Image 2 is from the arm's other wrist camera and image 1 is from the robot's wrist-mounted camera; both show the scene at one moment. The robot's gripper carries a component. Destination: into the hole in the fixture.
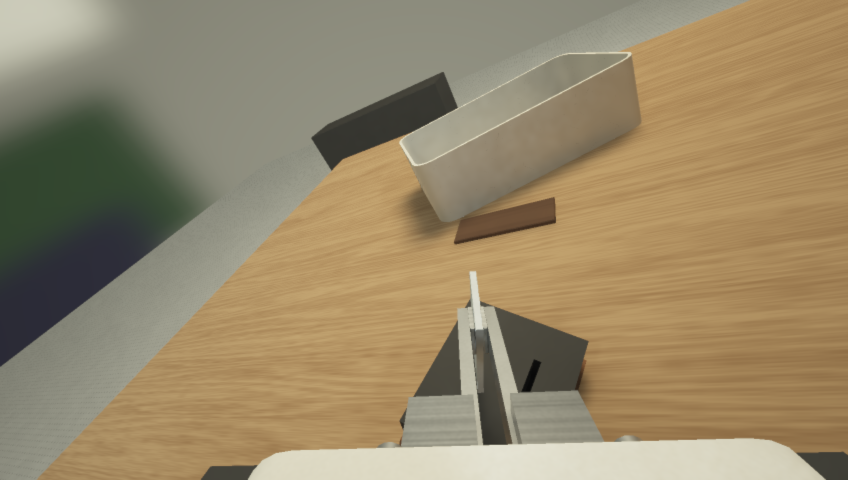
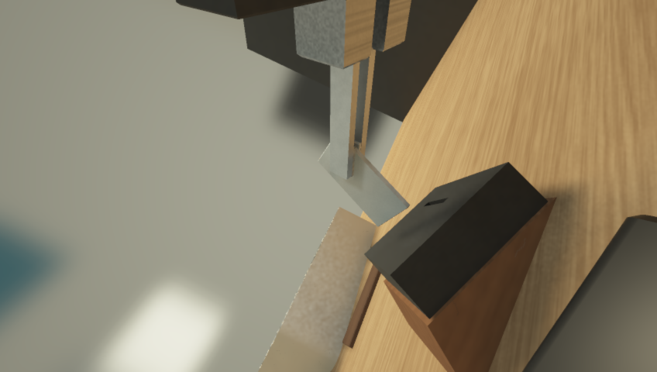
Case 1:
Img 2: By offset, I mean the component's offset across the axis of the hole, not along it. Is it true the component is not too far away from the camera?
Yes
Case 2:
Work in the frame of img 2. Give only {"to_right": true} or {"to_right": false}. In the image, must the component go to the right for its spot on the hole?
{"to_right": true}
